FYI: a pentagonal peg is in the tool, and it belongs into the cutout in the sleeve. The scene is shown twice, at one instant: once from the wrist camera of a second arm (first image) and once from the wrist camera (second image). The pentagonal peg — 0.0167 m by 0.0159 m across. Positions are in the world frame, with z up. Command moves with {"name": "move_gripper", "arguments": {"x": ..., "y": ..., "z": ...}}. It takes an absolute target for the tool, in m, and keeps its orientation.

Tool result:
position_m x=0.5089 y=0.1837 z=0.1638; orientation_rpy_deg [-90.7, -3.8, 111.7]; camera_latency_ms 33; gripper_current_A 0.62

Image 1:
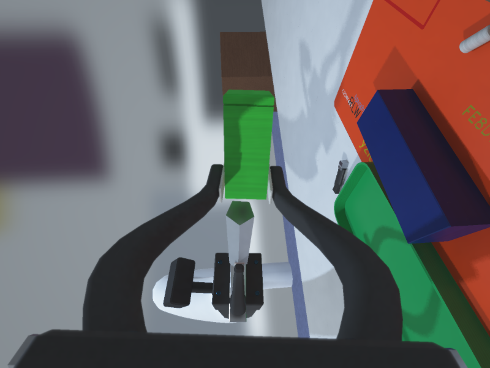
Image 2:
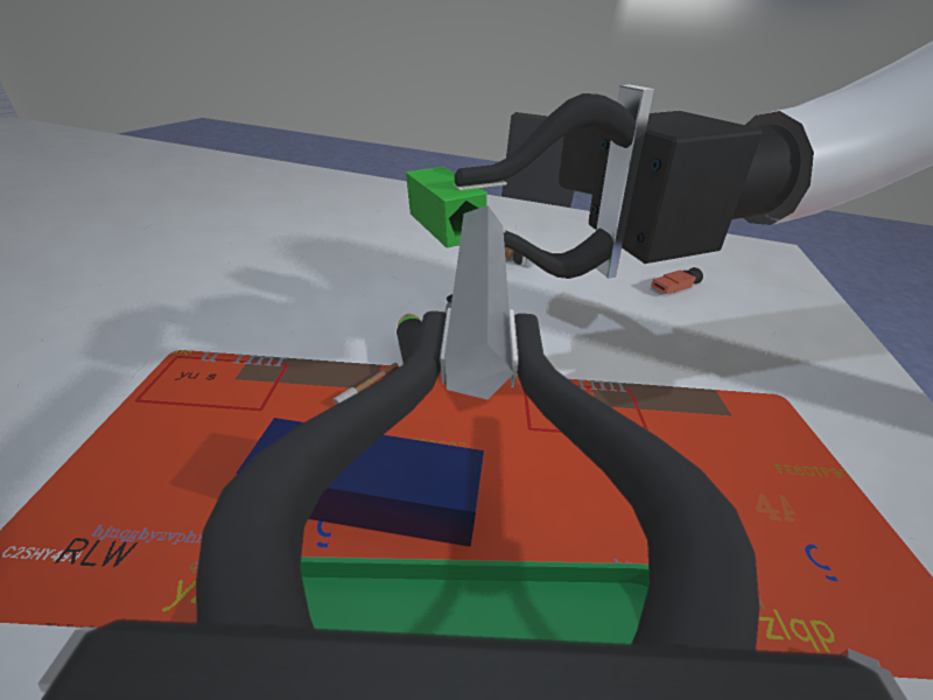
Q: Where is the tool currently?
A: x=0.5089 y=0.1837 z=0.1638
